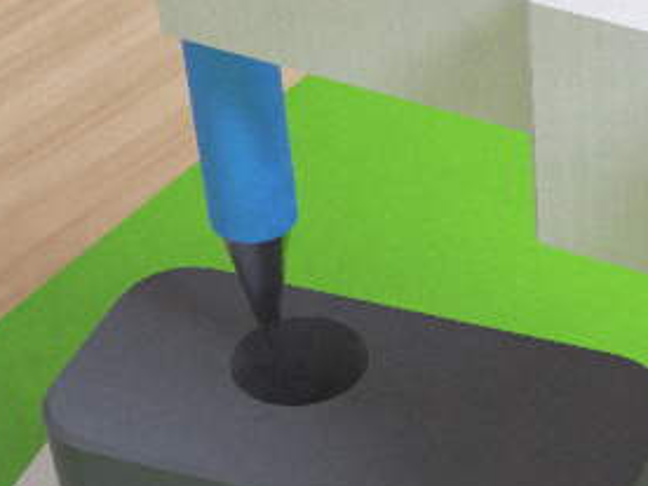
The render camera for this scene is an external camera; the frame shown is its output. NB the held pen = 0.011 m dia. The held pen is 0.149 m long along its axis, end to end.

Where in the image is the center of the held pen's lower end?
(272,346)
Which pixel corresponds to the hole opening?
(299,360)
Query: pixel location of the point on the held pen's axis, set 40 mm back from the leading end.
(235,86)
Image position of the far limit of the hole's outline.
(292,317)
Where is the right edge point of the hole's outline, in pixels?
(368,351)
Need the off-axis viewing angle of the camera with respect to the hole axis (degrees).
50°
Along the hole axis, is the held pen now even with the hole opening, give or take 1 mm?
yes
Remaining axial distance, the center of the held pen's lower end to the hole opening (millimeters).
0.2 mm
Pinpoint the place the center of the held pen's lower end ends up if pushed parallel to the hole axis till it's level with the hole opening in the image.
(272,347)
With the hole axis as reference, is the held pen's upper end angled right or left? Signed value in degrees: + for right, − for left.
0
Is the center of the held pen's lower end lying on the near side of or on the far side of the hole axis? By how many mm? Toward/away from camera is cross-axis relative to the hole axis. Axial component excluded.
far side, 3.2 mm
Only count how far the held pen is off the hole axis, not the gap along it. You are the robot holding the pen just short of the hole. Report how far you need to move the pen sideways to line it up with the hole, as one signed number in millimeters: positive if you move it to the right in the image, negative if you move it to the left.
+3.2 mm
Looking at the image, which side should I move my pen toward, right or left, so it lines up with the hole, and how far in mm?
Right, 3.2 mm
